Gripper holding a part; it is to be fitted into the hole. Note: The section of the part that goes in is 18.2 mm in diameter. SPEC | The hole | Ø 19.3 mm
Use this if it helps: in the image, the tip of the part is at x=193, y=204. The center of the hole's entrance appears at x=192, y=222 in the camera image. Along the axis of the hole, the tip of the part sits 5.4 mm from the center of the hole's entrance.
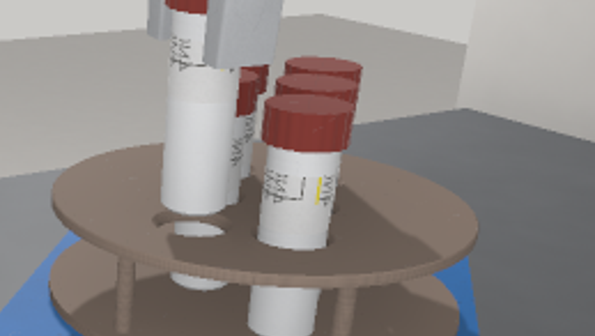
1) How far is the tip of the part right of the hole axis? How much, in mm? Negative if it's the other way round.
0

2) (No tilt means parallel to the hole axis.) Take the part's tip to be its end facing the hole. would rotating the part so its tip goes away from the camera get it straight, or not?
no

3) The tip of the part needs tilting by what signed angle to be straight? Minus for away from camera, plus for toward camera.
+5°

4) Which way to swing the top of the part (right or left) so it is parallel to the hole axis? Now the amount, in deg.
0°

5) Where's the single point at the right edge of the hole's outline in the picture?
x=226, y=224

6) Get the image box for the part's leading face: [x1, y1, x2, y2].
[163, 192, 223, 216]

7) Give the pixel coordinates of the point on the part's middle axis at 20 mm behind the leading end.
x=199, y=135

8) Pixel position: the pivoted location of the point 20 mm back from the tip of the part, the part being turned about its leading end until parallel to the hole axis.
x=199, y=133

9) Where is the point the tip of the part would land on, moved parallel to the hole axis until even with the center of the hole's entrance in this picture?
x=191, y=222

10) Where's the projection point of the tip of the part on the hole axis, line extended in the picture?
x=193, y=203
